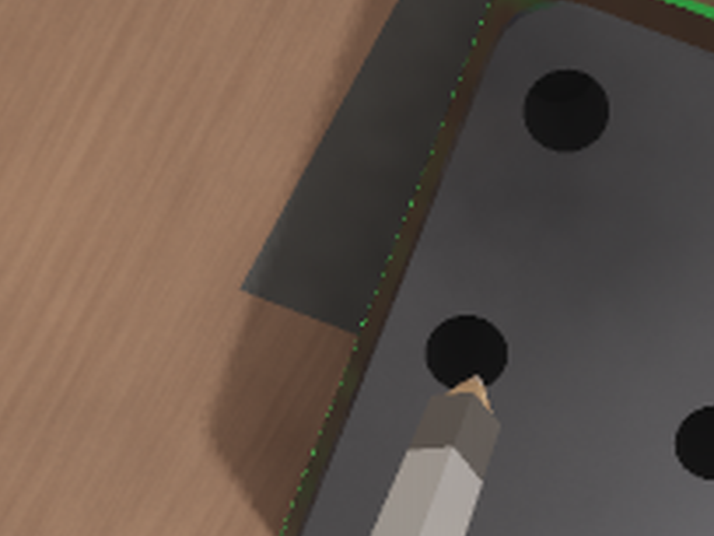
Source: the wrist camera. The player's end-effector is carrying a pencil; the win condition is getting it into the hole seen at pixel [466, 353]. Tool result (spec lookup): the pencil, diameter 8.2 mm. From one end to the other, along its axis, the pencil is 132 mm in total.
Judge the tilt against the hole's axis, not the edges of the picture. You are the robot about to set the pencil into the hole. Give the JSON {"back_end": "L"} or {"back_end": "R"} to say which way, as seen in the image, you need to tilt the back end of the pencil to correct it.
{"back_end": "R"}
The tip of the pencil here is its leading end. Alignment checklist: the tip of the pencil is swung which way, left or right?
right
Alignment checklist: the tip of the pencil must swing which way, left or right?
left
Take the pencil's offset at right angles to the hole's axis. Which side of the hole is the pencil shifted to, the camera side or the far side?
The camera side, 15.0 mm.
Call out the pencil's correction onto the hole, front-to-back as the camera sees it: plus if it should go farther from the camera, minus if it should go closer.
+15.0 mm
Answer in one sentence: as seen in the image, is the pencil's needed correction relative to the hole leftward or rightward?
Its needed correction is leftward.
